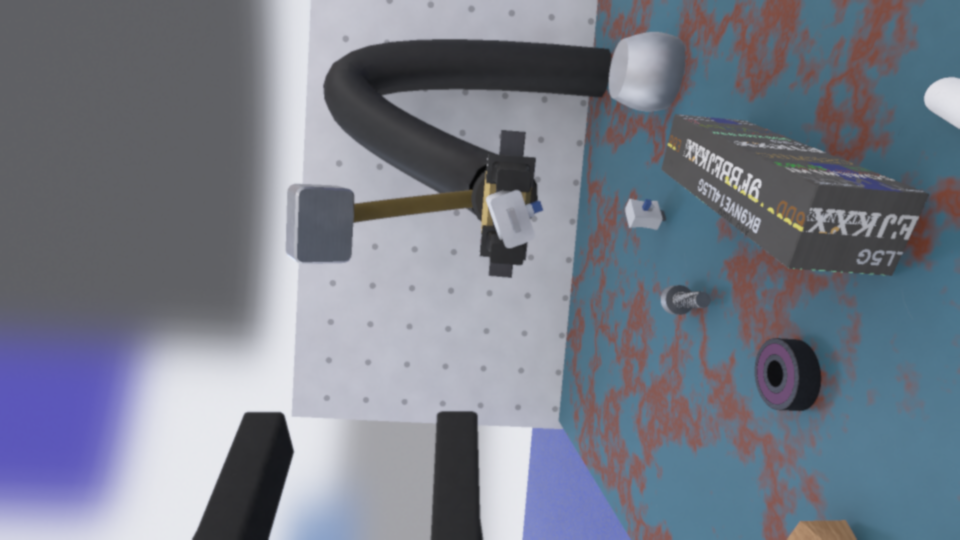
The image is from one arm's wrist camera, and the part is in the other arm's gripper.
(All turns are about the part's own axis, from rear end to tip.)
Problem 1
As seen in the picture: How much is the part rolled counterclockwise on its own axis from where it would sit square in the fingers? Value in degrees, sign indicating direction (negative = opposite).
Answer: 24
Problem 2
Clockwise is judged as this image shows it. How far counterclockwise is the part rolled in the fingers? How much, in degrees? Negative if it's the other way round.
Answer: 24
